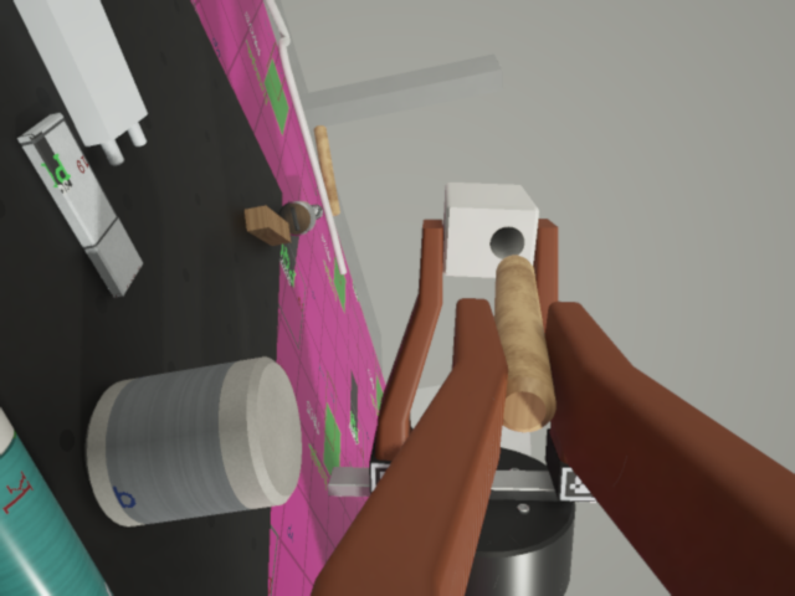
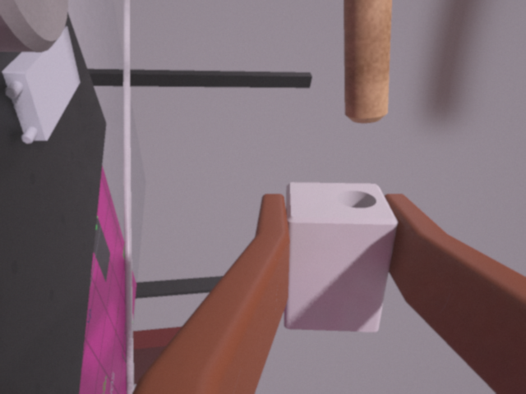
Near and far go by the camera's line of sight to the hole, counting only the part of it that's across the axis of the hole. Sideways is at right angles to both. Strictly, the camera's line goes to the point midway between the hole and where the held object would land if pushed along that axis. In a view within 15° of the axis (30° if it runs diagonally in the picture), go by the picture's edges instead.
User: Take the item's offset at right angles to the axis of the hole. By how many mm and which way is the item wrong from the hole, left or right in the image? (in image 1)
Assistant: 1 mm left
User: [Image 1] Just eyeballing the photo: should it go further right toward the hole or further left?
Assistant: It should go further right.
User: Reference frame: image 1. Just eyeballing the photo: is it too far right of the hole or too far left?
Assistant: It's too far left.
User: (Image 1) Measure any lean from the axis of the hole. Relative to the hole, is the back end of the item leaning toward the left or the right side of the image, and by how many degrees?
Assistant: Toward the left side, 5 degrees
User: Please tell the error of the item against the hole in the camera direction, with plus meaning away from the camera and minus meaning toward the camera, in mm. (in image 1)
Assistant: +1 mm
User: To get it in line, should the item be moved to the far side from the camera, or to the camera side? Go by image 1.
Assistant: To the camera side, 1 mm.
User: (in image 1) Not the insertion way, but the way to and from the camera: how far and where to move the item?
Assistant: 1 mm closer to the camera
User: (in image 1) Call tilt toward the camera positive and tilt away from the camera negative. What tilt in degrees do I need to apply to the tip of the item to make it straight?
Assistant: +3°
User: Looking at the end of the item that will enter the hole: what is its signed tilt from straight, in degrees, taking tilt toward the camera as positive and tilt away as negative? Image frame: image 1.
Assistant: -3°
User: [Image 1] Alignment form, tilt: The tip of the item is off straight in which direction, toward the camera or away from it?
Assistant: The tip is off straight by 3° away from the camera.
